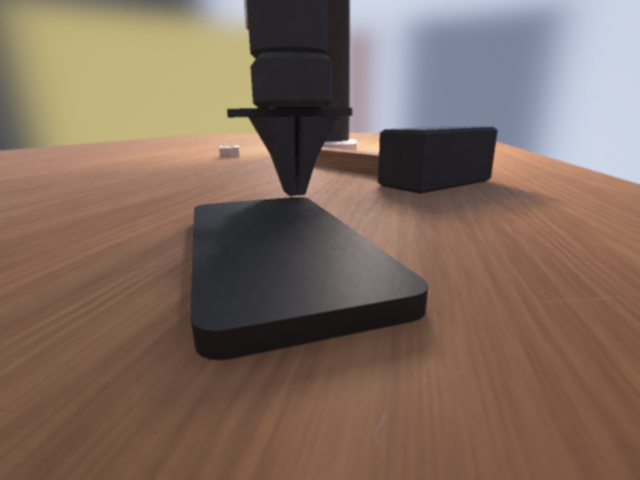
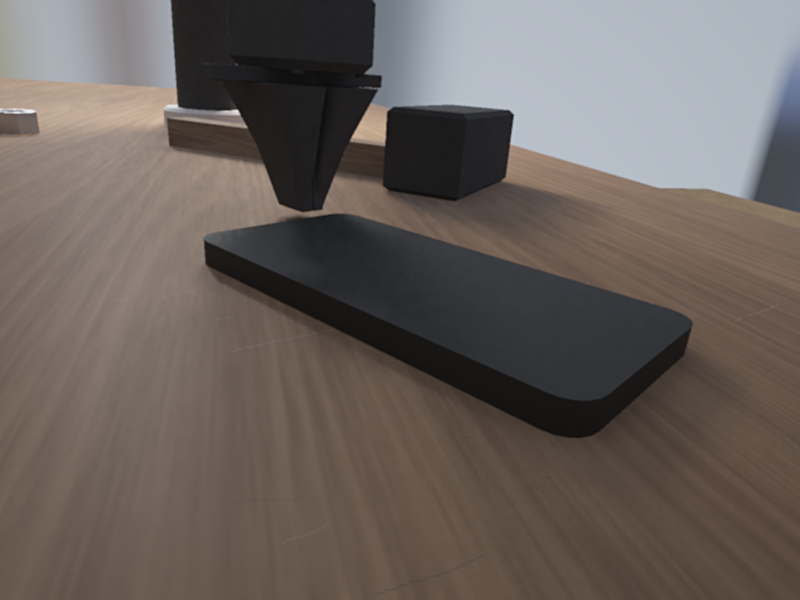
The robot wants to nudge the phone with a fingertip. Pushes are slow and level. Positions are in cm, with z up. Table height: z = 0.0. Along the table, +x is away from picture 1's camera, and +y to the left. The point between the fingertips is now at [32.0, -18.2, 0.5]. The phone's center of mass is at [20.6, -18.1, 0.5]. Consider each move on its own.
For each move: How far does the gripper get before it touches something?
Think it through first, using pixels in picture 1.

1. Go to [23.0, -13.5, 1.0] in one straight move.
Path of the gripper's tip: [294, 193] to [195, 218]
Height above the table: 0.5 cm to 1.0 cm
After 3.1 cm, a finger hits the phone at [281, 198].
Answer: About 3.1 cm

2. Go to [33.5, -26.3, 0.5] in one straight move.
Path of the gripper's tip: [294, 193] to [395, 188]
Height above the table: 0.5 cm to 0.5 cm
After 6.9 cm, a finger hits the mallet at [395, 133].
Answer: About 6.9 cm
